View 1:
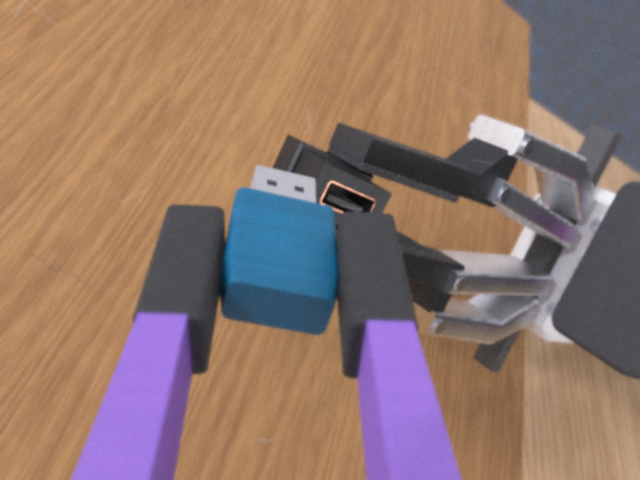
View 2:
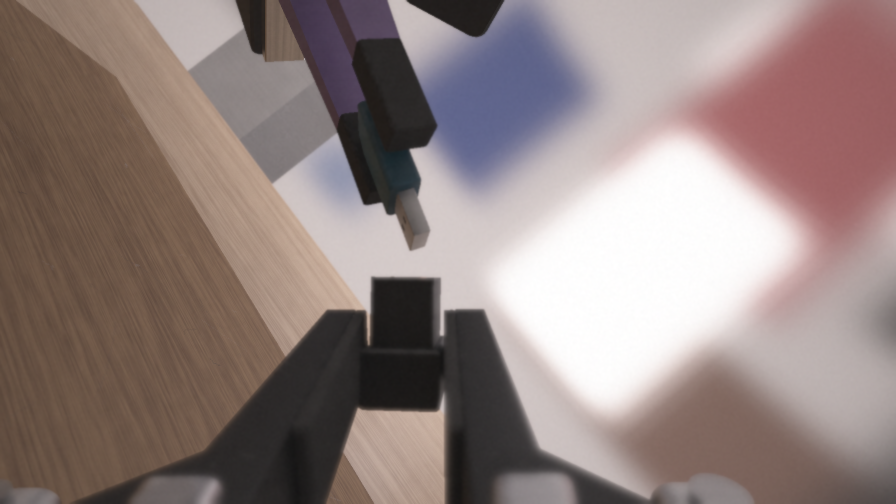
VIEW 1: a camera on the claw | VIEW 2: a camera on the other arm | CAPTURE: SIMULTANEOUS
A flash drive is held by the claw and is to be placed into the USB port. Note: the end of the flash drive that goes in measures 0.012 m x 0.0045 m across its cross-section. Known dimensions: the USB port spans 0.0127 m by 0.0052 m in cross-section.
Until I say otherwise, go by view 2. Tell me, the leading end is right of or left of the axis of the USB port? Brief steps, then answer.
Leading end at (420, 241), USB port at (409, 277)
Gap along the axis ≈ 8.9 mm
Pushed straight in, it lands at (419, 277)
Its miss has a component of 9.9 px right
Scale that way ≈ 4.43 px/mm
Offset = 9.9 / 4.43 = 2.2 mm
Answer: right
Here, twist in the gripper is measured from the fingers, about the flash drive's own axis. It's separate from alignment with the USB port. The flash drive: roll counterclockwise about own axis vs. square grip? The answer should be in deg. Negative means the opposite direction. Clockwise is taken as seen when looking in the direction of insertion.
-12
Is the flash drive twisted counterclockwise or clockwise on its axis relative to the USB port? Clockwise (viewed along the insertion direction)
counterclockwise
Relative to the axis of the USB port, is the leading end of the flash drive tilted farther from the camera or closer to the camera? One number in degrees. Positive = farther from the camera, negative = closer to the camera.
-13
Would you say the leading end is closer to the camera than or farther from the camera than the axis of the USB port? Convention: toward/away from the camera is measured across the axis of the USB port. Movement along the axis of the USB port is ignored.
farther
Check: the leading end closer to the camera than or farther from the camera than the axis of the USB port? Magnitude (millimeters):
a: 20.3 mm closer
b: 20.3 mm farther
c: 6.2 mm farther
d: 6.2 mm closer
b
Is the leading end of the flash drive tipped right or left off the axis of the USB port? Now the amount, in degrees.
21° right
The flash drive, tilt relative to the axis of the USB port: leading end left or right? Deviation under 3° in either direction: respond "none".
right
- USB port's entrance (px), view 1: (348, 201)
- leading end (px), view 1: (283, 180)
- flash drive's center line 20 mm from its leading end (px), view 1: (281, 240)
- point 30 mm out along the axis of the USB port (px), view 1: (414, 248)
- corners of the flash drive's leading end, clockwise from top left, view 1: (256, 163), (315, 177), (309, 196), (251, 183)
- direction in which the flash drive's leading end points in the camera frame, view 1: [-0.03, -0.59, 0.80]
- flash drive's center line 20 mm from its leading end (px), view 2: (393, 172)
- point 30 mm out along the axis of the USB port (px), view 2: (411, 132)
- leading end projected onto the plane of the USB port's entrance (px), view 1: (270, 169)
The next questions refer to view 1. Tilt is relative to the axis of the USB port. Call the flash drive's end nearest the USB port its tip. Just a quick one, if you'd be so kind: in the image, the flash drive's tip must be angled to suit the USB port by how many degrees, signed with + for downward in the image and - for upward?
+15°
